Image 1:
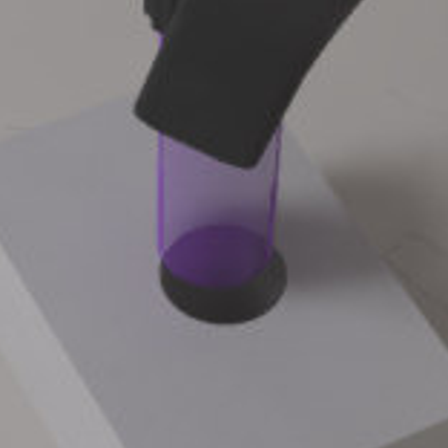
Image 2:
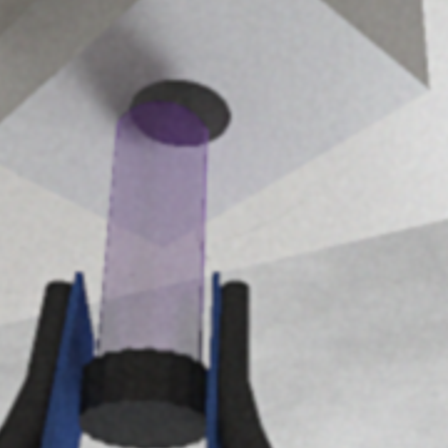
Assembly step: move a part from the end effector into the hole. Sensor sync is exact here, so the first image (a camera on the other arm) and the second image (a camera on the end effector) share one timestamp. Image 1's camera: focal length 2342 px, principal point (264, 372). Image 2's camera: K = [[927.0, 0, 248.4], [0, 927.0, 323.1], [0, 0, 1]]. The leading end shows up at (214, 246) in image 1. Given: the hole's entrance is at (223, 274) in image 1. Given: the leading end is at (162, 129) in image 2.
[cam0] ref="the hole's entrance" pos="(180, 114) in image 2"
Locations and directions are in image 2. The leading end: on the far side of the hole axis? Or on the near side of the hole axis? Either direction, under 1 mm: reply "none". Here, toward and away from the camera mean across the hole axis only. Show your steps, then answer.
Image 2: leading end at (162, 129), hole at (180, 114)
Image 1: leading end at (214, 246), hole at (223, 274)
Let g be the gap along the axis, d the offset away from image 2's camera, and s the offset to the right in image 2
s ≈ -2.6 mm
In image 2 it looks 2.5 mm out along the axis: 0.76 g + 0.65 d + 0.01 s = 2.5
In image 1 it looks -1.2 mm across the axis (right is positive): -0.92 d - 0.39 s = -1.2
Solving: g = 1.3 mm, d = 2.4 mm
Answer: far side
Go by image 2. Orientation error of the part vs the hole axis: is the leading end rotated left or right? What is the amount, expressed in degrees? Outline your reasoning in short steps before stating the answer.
Leading end at (162, 129)
30 mm back along its center line: (152, 296)
If it were straight, that would be at (146, 296)
The difference has a component of 6.2 px right
At about 7.16 px/mm, that's 6.2 / 7.16 = 0.9 mm
Its tail end leans asin(0.9 / 30) = 2° that way, so its leading end points left
Answer: 2 degrees left
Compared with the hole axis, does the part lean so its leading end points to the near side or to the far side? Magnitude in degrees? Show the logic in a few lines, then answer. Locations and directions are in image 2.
If it were straight, the part would be seen about 50° from end-on
It's seen about 50° from end-on
Its tail end leans 50 - 50 = 0°
Answer: 0 degrees
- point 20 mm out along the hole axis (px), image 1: (230, 163)
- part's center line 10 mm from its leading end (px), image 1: (217, 193)
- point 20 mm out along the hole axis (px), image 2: (171, 222)
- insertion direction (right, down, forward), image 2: [0.03, -0.88, 0.47]
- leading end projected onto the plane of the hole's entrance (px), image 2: (162, 123)
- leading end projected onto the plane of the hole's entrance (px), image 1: (214, 252)
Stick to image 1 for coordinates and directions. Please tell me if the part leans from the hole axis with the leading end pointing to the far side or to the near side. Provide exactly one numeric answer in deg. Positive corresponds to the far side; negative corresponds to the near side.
2
